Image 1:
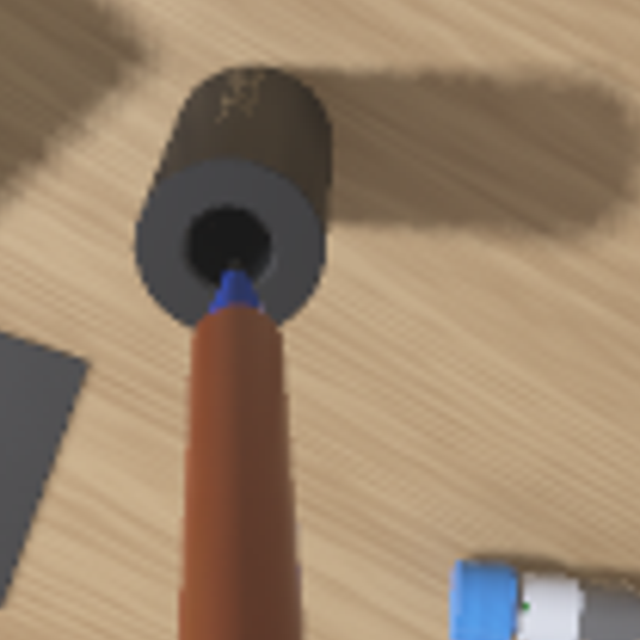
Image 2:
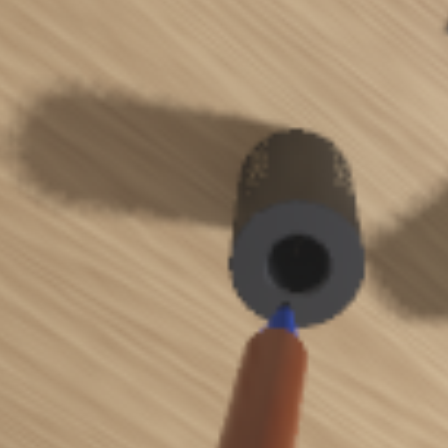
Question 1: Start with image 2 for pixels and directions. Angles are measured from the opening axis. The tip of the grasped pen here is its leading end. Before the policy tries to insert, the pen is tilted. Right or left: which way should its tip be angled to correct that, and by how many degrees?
Left, 4 degrees
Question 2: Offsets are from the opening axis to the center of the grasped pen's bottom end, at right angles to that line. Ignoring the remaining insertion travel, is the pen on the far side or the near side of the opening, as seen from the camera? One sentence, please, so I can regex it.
It is on the far side.
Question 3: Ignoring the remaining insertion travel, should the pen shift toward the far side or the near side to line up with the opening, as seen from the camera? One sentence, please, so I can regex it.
It should shift toward the near side.
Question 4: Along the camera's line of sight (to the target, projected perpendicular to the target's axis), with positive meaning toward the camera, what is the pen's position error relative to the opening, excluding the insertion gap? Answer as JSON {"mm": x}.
{"mm": -2.4}
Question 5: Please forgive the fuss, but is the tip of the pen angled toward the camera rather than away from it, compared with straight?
No
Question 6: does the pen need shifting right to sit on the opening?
yes
